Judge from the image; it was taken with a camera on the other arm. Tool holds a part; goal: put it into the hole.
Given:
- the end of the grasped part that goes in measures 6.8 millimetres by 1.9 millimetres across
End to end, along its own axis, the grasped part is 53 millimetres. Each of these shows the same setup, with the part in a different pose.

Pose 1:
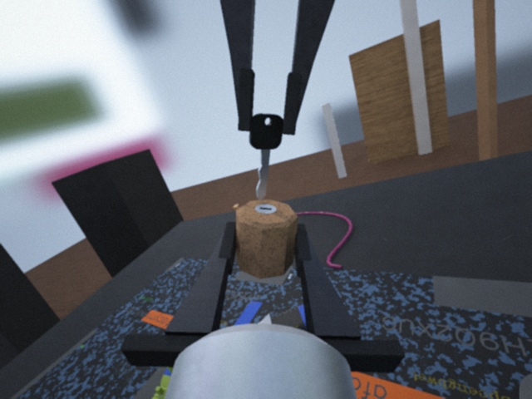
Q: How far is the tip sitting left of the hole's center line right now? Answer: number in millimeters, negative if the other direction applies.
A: 3.9
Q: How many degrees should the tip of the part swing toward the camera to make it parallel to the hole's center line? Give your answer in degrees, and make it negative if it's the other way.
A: 3
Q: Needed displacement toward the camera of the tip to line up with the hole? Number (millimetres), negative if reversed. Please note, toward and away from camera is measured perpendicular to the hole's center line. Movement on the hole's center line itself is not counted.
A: 11.5
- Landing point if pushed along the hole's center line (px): [259, 200]

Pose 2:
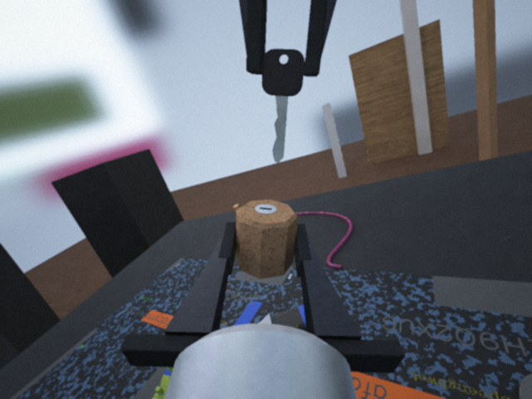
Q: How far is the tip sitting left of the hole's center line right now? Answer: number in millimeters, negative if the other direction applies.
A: -5.0
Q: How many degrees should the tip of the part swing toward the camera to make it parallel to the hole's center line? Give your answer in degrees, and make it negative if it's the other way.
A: 0
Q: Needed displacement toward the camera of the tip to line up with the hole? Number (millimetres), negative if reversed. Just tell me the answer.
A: -2.8
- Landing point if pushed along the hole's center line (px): [274, 211]

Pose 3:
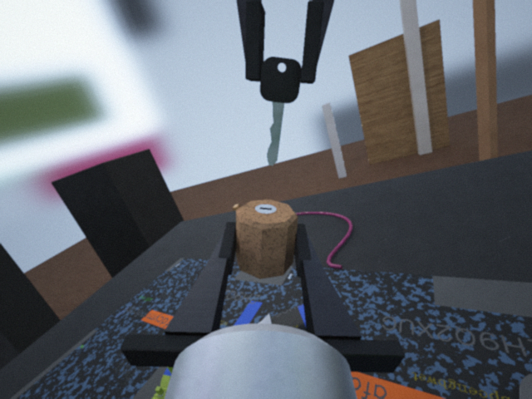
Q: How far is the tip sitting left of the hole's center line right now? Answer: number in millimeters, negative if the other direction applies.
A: -1.6
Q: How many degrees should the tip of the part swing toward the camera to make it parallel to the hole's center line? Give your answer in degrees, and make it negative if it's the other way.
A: 1
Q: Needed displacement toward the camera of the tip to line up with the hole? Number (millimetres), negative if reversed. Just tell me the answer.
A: 1.0
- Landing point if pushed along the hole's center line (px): [268, 208]

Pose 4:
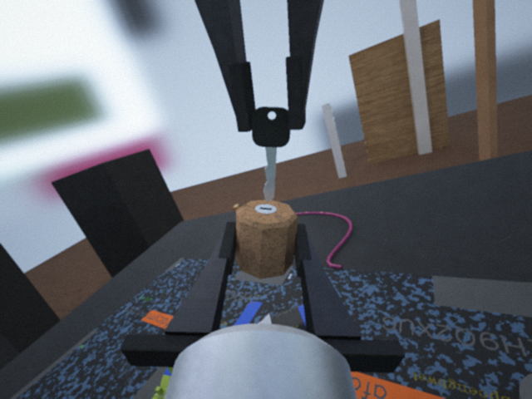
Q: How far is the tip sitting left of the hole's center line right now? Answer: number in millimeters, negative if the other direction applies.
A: -1.2
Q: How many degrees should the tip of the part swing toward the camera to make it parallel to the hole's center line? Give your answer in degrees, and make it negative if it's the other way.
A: 5
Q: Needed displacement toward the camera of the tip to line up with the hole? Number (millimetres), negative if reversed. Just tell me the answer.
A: -0.2
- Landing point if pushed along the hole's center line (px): [267, 209]
